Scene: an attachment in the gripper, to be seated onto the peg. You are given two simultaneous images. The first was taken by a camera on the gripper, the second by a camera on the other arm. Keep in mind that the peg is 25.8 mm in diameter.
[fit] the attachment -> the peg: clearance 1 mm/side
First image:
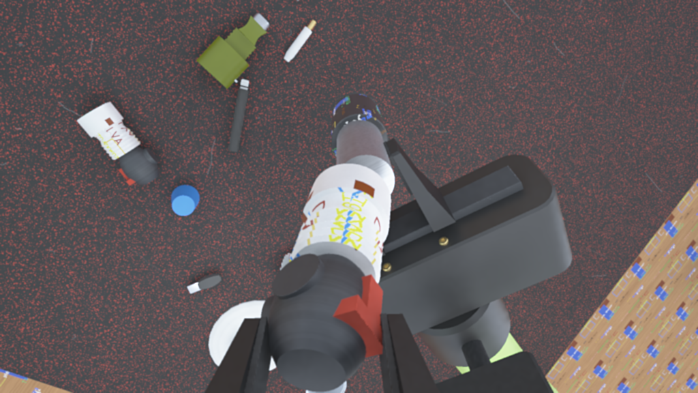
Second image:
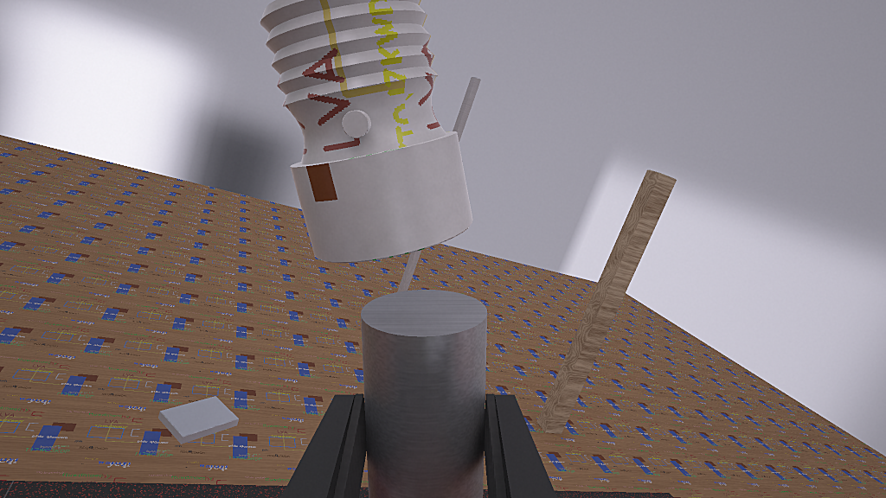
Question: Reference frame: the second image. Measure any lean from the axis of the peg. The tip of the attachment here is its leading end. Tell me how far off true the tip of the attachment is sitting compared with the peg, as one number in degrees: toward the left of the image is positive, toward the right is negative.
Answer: -11°
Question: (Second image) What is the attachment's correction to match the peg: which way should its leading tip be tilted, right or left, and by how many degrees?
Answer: Left, 11 degrees
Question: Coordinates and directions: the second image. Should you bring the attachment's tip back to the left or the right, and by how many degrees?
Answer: The left, 11°
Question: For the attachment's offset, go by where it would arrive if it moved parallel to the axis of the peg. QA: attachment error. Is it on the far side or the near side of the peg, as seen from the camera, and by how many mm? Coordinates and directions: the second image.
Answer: Far side, 4 mm
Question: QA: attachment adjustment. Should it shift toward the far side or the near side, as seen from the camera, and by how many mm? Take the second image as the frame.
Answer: Near side, 4 mm
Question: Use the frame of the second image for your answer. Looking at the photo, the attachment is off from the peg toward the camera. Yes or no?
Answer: No
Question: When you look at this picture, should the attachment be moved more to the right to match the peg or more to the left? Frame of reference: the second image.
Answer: right
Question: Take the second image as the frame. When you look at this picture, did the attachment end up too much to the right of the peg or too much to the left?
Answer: left
